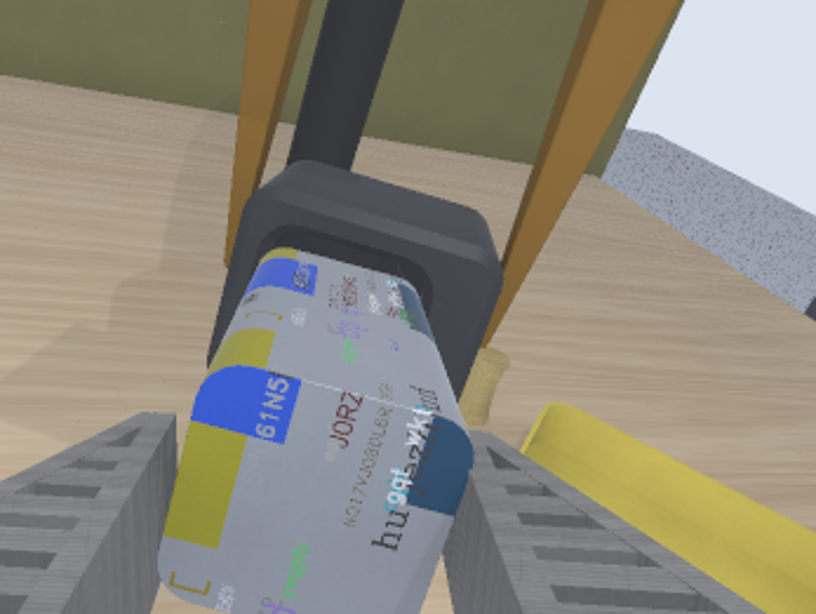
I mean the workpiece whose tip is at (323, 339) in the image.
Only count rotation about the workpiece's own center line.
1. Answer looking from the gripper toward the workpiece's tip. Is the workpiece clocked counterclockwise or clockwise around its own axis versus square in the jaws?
clockwise
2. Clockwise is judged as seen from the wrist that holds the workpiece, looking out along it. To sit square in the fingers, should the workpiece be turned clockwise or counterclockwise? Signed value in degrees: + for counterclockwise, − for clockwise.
13
